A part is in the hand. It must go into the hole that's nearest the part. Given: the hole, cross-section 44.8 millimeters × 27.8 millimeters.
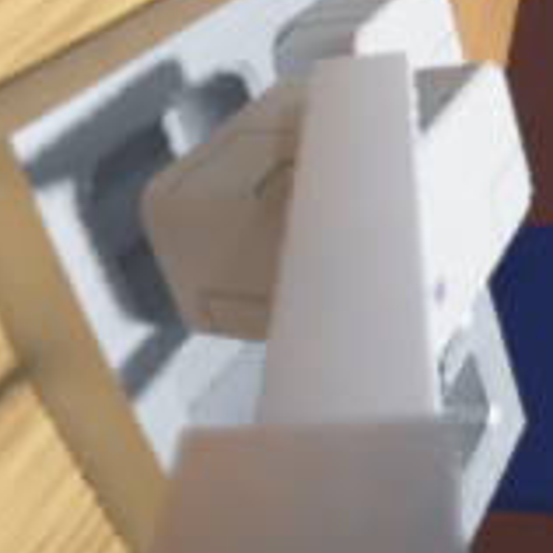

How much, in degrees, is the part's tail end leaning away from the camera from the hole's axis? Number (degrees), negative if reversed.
-1

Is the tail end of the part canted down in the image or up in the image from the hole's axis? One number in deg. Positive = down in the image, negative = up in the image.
+1

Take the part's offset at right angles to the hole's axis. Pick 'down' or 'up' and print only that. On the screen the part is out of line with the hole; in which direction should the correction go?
up

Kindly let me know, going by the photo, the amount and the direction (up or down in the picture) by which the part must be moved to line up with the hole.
Up, 2 mm

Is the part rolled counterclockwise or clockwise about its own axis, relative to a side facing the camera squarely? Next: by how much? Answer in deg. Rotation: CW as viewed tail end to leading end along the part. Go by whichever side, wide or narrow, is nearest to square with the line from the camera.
counterclockwise, 31 degrees

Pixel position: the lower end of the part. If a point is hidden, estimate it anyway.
[242, 199]

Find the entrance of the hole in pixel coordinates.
[203, 186]

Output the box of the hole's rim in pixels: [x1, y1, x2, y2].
[89, 60, 292, 328]

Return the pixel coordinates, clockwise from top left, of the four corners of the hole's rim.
[89, 175], [248, 60], [292, 192], [154, 328]

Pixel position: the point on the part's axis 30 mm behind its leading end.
[408, 201]

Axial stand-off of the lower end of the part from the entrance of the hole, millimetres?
10 mm

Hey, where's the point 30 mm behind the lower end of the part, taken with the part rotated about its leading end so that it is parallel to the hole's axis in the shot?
[410, 198]

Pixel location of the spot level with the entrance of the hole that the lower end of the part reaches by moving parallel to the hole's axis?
[193, 199]

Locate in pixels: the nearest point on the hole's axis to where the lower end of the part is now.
[252, 186]
